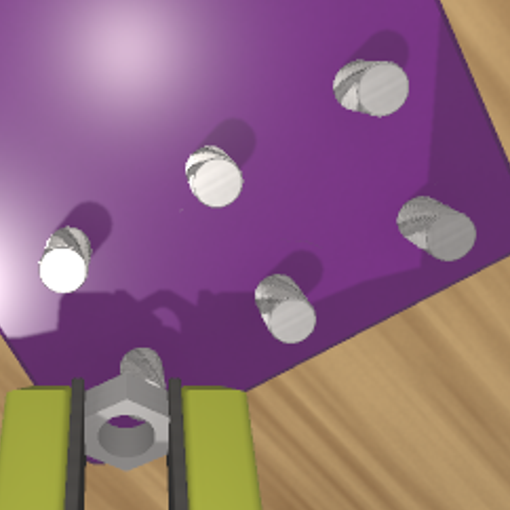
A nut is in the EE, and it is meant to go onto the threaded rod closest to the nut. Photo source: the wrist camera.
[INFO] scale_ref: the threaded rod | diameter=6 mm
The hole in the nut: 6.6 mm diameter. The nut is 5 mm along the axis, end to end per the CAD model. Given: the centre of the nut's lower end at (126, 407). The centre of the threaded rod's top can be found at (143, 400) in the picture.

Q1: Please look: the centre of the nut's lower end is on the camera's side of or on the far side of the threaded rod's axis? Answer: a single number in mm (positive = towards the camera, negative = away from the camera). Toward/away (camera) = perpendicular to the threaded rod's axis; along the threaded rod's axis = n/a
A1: 1
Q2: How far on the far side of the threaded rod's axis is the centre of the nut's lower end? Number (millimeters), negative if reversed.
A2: -1
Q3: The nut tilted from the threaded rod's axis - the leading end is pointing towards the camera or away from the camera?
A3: Towards
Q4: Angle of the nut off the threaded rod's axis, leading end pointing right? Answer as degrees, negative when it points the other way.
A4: 0
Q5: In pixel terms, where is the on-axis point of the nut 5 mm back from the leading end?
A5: (126, 436)
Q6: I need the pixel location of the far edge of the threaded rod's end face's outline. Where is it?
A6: (143, 421)
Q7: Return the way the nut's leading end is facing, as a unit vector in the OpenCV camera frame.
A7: [-0.01, -0.56, 0.83]
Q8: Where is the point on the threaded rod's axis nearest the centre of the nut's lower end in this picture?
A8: (143, 414)
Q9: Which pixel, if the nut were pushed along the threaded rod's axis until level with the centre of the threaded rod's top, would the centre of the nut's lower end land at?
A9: (126, 393)
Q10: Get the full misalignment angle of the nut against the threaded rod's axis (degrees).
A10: 16°
